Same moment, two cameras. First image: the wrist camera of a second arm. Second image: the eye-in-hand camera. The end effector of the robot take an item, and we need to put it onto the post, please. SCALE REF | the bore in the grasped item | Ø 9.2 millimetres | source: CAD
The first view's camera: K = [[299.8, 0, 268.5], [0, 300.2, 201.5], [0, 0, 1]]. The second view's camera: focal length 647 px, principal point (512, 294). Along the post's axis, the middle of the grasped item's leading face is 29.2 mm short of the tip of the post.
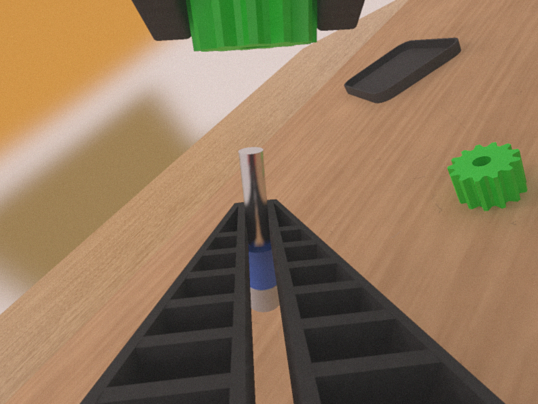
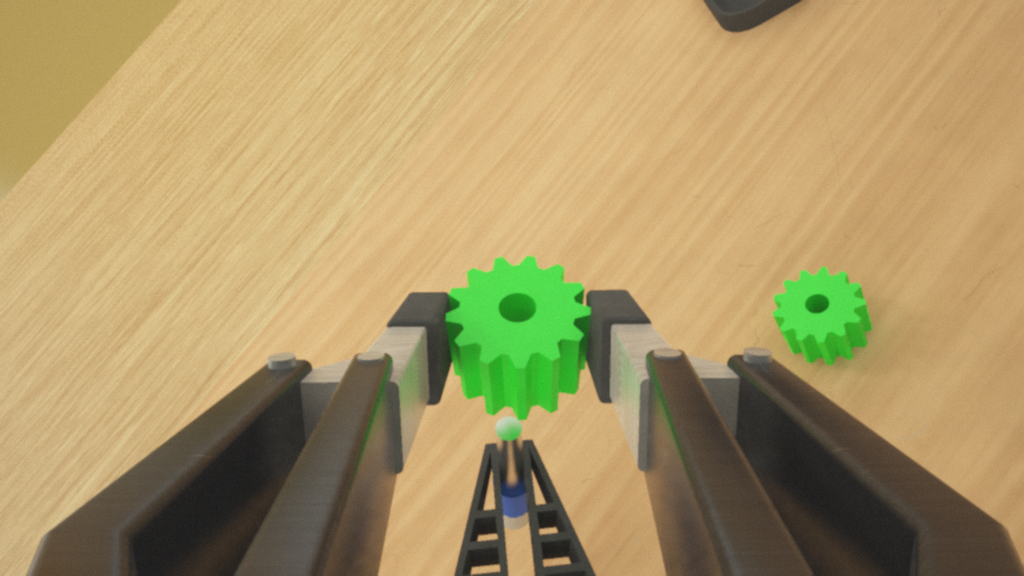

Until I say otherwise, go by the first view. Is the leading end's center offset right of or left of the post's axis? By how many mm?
right, 4.1 mm
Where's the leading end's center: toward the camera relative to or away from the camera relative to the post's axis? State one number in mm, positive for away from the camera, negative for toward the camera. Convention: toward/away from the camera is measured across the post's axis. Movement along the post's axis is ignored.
3.1
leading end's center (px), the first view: (255, 47)
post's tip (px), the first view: (250, 150)
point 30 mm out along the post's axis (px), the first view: (240, 44)
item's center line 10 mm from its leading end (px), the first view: (252, 6)
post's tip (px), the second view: (508, 428)
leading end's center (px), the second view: (519, 362)
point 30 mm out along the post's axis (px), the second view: (504, 371)
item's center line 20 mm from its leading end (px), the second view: (517, 315)
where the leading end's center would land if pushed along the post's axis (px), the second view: (521, 418)
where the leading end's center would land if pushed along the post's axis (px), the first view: (263, 147)
